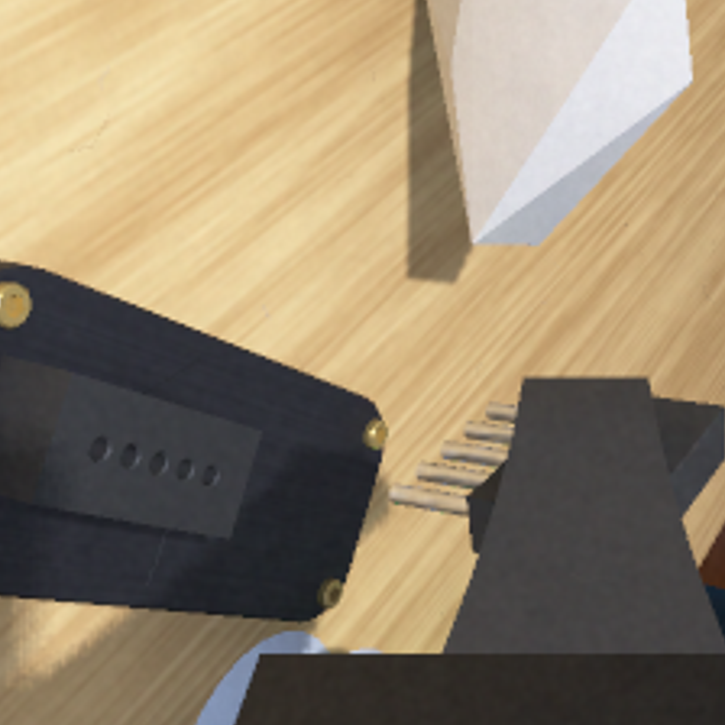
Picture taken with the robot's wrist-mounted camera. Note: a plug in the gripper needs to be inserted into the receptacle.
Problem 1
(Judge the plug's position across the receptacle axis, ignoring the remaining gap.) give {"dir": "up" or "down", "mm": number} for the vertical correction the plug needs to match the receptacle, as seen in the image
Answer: {"dir": "down", "mm": 10}
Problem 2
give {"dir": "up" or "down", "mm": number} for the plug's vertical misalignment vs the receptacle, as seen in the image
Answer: {"dir": "up", "mm": 10}
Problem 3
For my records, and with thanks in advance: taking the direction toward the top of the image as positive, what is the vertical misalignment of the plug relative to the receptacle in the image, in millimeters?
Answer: +10 mm
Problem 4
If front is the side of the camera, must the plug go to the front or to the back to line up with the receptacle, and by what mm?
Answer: To the back, 7 mm.
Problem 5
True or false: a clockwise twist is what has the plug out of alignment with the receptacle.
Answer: False
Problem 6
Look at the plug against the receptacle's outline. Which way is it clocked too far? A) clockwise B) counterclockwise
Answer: B
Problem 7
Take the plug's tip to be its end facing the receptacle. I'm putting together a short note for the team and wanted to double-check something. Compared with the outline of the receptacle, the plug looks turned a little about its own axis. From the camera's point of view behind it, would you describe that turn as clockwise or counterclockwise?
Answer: Counterclockwise
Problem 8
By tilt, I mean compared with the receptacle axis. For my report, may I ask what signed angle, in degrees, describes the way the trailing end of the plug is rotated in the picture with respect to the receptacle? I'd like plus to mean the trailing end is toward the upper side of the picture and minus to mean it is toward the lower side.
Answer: +4°
